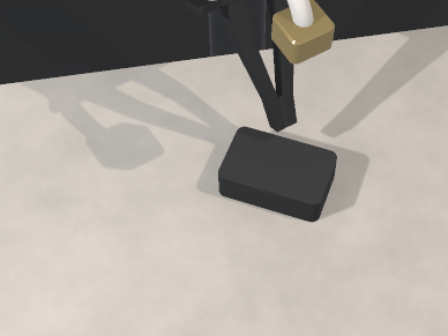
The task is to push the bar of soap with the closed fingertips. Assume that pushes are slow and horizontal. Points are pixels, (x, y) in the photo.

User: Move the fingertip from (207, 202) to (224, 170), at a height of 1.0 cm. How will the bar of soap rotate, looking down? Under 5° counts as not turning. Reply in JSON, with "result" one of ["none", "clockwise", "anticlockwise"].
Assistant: {"result": "clockwise"}
